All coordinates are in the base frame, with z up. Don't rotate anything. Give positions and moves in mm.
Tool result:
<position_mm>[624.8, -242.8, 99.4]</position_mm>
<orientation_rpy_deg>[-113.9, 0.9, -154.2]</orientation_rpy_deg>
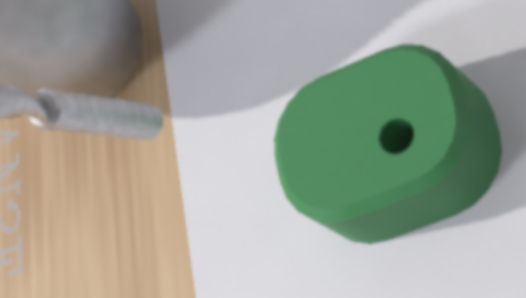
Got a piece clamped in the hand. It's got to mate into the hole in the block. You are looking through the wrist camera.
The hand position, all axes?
[624.8, -242.8, 99.4]
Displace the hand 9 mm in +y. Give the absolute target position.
[624.8, -233.8, 99.4]
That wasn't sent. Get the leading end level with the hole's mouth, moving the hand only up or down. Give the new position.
[624.8, -242.8, 61.0]
